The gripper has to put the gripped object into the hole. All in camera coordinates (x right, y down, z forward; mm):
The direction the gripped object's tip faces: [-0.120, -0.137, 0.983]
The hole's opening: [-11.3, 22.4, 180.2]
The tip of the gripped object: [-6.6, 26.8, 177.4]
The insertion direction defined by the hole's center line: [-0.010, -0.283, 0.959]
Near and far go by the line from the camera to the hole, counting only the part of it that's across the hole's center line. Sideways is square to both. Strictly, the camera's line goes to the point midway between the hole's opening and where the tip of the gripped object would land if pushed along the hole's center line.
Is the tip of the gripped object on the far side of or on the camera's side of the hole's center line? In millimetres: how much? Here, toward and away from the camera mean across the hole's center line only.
far side, 3 mm

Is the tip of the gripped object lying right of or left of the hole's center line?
right

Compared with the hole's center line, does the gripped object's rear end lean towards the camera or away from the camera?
towards

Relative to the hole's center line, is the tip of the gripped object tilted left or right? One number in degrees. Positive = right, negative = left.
-5.5
